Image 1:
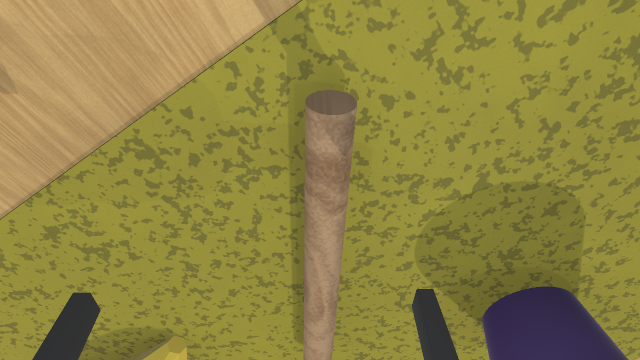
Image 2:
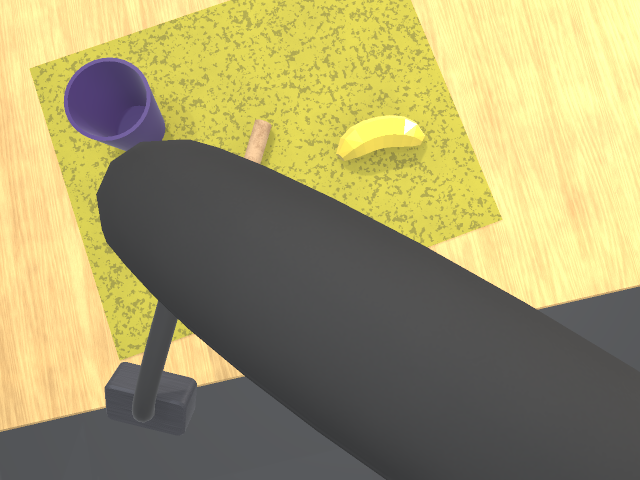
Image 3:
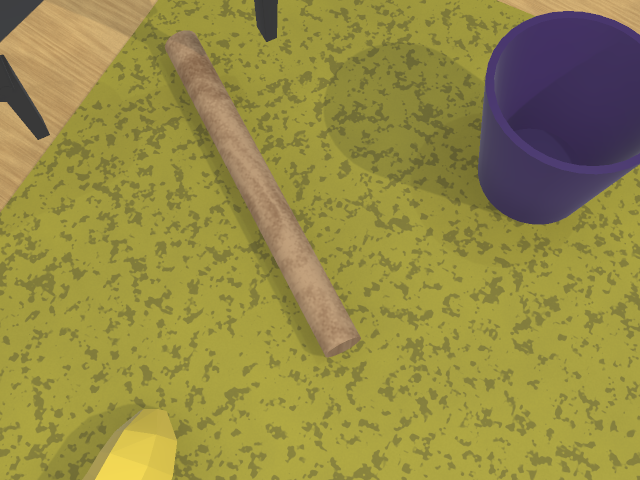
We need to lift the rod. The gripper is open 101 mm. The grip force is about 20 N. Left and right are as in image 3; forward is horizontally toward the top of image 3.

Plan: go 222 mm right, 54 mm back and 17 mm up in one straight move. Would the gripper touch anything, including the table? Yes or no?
Yes
